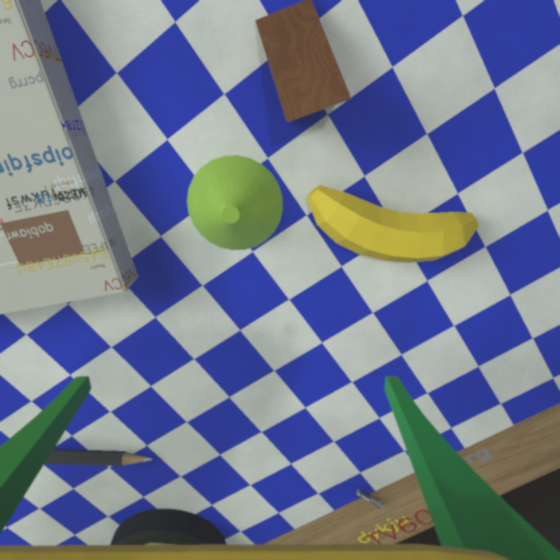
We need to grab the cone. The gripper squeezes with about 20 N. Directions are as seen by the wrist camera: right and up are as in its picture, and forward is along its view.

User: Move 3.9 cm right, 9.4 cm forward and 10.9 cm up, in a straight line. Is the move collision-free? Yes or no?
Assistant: No

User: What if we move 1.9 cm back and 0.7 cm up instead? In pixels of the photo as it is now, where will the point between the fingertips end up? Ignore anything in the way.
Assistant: [228, 372]

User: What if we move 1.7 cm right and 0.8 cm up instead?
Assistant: [303, 351]

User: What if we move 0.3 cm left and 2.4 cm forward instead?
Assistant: [236, 362]

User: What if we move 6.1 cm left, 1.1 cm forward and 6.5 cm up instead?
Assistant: [30, 145]

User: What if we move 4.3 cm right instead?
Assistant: [402, 383]

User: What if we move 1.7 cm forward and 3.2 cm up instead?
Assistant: [244, 263]

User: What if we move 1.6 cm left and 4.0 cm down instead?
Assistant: [176, 536]

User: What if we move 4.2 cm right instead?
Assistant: [396, 381]
